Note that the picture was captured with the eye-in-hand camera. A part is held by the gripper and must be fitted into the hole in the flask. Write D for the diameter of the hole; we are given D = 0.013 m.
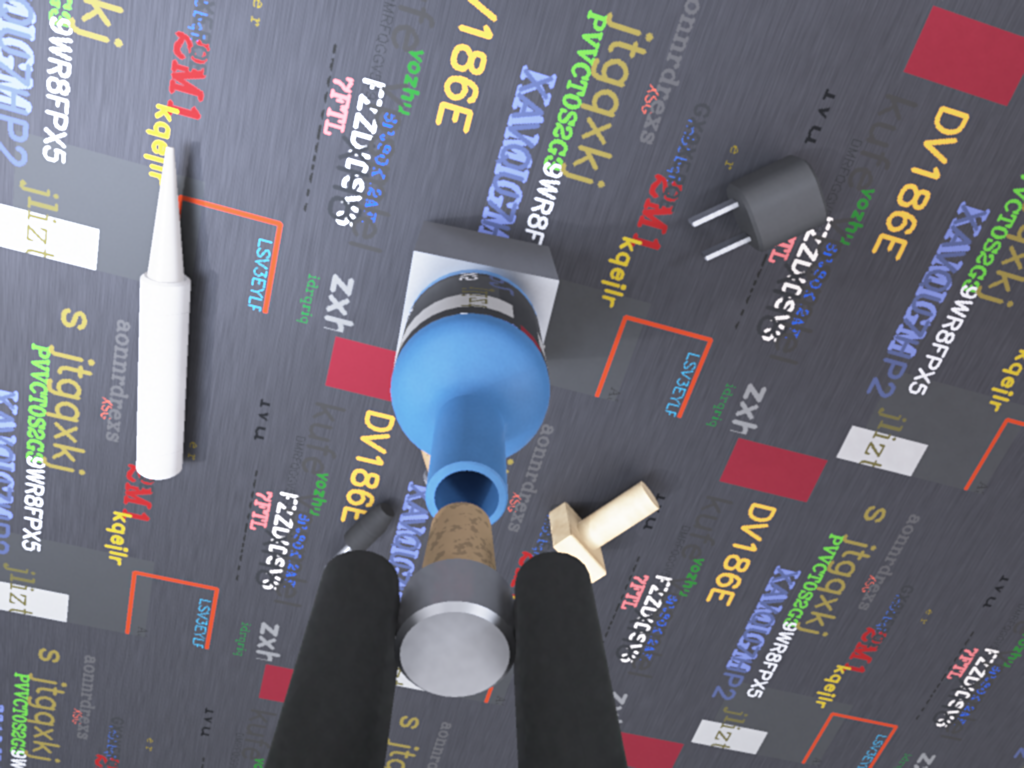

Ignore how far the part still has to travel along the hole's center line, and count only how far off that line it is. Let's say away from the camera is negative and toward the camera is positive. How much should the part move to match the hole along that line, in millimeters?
-4 mm

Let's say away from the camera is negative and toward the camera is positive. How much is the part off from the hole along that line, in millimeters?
+4 mm

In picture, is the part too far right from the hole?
No

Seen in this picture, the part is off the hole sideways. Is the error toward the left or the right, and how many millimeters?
Toward the left, 1 mm

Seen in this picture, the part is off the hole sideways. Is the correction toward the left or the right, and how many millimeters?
Toward the right, 1 mm
